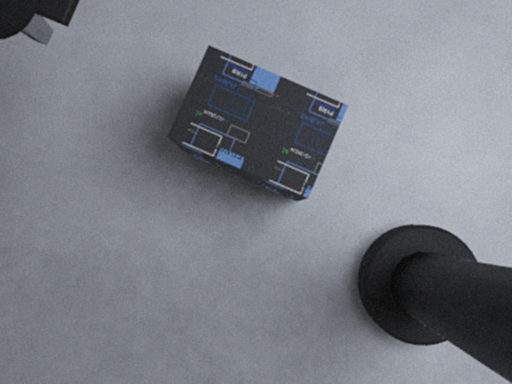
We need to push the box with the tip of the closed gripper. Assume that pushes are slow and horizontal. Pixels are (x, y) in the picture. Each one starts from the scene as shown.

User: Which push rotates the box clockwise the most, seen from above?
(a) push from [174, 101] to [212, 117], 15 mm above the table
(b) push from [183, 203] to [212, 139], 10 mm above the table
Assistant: (b)

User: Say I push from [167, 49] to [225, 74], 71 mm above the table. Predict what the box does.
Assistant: It slides, and turns clockwise by about 5° (seen from above).

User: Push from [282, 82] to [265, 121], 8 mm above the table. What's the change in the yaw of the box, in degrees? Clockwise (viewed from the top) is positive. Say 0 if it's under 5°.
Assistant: 0

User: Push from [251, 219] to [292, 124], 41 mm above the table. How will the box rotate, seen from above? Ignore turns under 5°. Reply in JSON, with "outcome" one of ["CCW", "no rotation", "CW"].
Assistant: {"outcome": "CCW"}

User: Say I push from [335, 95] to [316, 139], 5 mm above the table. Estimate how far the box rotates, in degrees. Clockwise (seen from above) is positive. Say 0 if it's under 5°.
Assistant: 19

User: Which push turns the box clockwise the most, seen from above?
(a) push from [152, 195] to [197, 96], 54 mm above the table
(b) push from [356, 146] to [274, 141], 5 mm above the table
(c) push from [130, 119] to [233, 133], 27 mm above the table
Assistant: (a)
